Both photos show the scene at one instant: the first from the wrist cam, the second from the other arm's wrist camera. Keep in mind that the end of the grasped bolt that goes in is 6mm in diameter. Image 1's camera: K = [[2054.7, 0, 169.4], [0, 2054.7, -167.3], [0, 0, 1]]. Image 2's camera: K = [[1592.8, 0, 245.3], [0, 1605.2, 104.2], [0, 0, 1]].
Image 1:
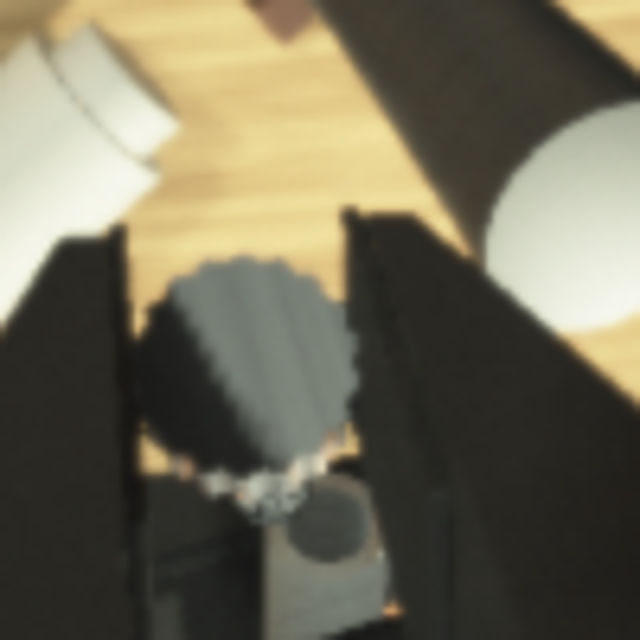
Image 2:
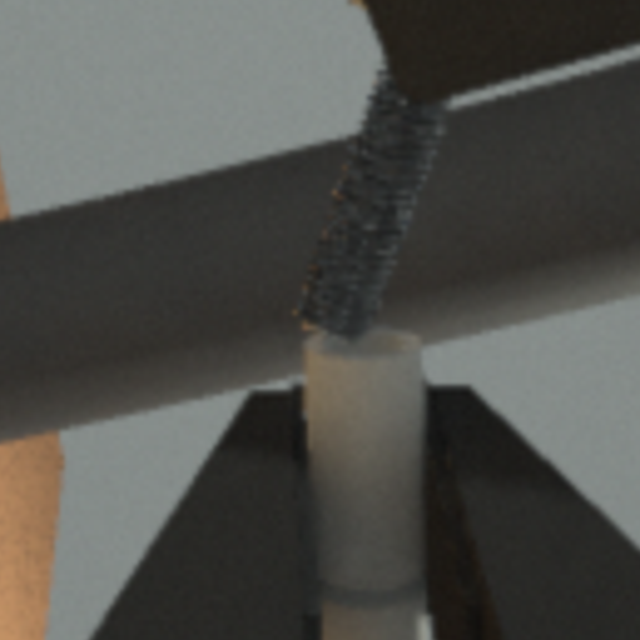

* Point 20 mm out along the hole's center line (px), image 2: (357, 82)
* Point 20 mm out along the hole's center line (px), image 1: (331, 347)
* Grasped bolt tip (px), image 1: (271, 486)
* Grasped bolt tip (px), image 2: (330, 323)

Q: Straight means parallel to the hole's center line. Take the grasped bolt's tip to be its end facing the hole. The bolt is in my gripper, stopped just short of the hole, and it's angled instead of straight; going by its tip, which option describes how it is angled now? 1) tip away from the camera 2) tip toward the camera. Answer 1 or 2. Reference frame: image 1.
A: 1

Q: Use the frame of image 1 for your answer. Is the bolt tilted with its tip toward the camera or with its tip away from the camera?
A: It's tilted 21° with its tip away from the camera.

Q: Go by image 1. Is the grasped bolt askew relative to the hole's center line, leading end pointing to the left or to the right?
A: Right

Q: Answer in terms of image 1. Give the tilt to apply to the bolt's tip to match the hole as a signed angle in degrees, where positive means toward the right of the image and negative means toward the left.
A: -3°
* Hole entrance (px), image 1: (326, 524)

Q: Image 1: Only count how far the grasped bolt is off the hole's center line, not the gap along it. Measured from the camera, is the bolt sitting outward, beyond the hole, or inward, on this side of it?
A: Outward

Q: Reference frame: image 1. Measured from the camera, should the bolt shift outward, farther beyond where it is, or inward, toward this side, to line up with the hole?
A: Inward
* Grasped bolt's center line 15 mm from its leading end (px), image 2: (396, 139)
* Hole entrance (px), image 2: (363, 342)
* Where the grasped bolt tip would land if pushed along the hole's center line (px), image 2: (331, 356)

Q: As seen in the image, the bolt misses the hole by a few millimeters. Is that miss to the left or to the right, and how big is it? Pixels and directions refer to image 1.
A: To the left, 4.1 mm

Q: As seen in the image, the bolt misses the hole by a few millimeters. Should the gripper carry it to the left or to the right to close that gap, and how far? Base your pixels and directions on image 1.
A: To the right, 4.1 mm
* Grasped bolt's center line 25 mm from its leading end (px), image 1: (247, 382)
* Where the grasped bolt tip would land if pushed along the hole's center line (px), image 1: (271, 506)

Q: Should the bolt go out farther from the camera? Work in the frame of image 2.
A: Yes

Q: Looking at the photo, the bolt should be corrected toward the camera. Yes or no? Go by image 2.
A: No

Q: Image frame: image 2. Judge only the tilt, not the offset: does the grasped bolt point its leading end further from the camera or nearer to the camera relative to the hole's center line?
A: Further

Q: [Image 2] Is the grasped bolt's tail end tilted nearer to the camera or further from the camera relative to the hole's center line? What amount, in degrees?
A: Nearer, 9°
